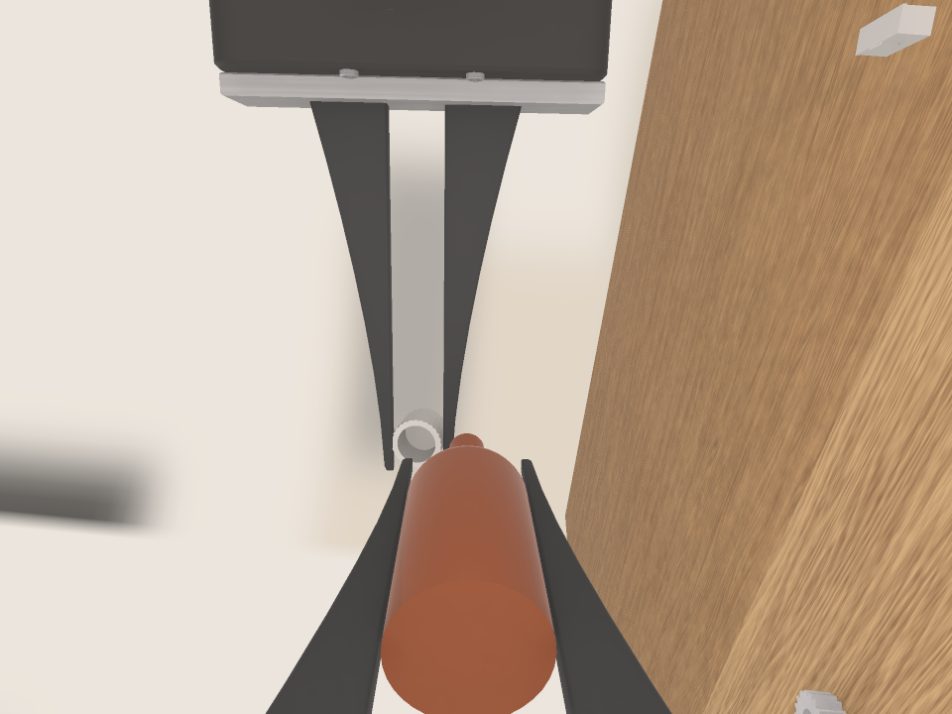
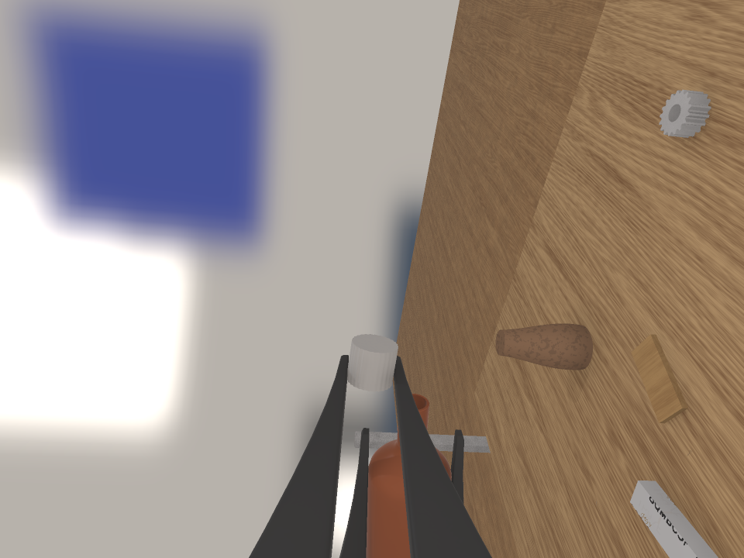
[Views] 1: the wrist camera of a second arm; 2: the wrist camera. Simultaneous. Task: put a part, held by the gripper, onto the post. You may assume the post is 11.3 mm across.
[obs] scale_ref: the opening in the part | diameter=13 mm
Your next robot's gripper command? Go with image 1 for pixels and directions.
Tilt the part's tail end 7° left and 6° closer to the camera, pivoting on its leading end. Shift the part 16.6 mm right and 3.4 mm closer to the camera. Then guide it straight on.
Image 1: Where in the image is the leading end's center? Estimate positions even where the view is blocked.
[416, 444]
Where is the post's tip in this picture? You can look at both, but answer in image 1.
[466, 449]
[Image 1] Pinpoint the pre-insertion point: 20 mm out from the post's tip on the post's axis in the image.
[466, 423]
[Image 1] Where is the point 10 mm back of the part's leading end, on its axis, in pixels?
[422, 434]
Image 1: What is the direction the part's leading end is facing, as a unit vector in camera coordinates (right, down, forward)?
[-0.10, 0.19, -0.98]
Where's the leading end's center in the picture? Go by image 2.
[369, 380]
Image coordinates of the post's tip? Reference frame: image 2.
[414, 402]
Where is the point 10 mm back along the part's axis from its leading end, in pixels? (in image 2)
[373, 355]
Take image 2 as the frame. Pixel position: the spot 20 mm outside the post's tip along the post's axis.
[417, 354]
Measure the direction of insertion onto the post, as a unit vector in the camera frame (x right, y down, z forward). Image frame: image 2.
[-0.02, 0.93, 0.36]
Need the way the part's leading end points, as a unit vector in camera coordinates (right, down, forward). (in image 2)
[-0.14, 0.96, 0.25]
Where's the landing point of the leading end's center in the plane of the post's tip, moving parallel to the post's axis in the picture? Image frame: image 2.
[368, 397]
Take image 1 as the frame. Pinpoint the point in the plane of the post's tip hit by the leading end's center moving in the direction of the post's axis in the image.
[414, 454]
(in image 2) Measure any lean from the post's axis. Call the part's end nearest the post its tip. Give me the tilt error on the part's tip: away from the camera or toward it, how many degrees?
Toward the camera, 7°
